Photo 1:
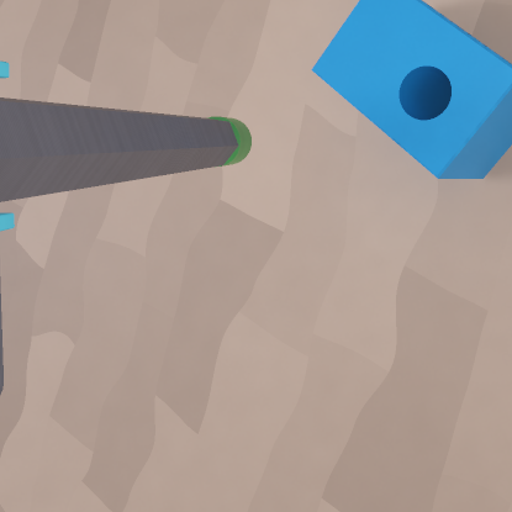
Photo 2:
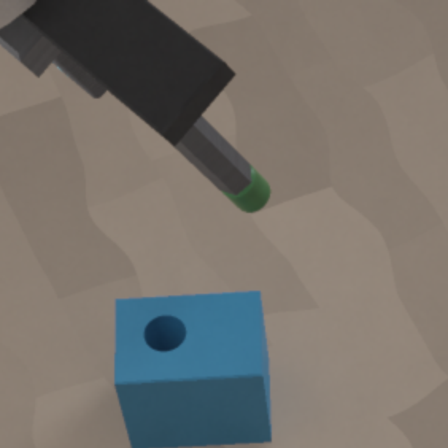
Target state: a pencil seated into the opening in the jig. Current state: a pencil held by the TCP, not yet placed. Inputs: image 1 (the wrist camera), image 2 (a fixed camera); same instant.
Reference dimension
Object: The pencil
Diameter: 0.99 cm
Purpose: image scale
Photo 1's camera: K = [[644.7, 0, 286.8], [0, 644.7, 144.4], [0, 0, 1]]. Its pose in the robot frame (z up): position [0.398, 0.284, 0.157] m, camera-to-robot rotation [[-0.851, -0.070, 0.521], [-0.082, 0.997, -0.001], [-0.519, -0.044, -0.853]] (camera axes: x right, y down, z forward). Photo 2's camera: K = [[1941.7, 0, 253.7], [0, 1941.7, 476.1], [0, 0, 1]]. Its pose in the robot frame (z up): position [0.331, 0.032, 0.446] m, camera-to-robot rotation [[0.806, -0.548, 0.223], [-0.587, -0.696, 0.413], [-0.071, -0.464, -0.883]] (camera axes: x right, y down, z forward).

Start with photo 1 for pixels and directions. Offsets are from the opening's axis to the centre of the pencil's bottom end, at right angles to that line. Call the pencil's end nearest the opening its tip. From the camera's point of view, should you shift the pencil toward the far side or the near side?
The near side
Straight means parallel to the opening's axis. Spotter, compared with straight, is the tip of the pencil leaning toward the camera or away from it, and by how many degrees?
Away from the camera, 22.0°
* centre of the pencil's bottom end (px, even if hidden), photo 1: (230, 141)
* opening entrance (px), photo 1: (424, 93)
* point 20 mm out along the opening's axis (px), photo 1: (385, 79)
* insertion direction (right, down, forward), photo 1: [0.52, 0.04, 0.85]
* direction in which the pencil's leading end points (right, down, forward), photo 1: [0.17, -0.01, 0.99]
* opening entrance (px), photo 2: (165, 333)
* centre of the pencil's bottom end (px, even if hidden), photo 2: (254, 195)
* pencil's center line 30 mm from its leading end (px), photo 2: (205, 148)
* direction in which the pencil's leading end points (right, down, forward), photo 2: [0.38, 0.24, 0.89]
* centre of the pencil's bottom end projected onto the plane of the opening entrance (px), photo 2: (257, 222)
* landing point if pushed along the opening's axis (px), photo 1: (260, 143)
